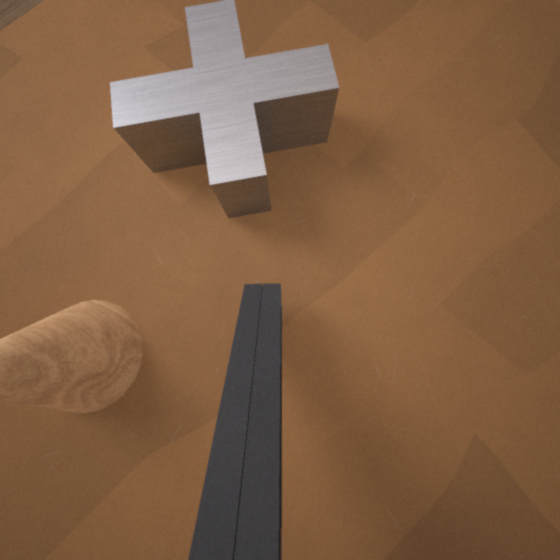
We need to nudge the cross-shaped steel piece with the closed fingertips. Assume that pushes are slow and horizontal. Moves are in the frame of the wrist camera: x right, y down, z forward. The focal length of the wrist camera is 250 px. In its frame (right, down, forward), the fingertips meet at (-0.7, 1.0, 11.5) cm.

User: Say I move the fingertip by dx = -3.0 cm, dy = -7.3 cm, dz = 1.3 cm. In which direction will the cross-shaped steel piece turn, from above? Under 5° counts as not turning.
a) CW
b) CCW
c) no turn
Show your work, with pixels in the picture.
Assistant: The push goes from (264, 301) to (208, 156).
In the picture, it goes mostly up.
The center of mass is at (231, 115). Projected to the push's height, it's at (234, 127).
The push's line passes left of the center of mass.
Pushing up, left of the center of mass, turns it clockwise.
Answer: a

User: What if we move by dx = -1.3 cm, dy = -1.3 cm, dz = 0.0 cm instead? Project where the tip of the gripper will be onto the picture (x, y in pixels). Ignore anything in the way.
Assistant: (236, 271)
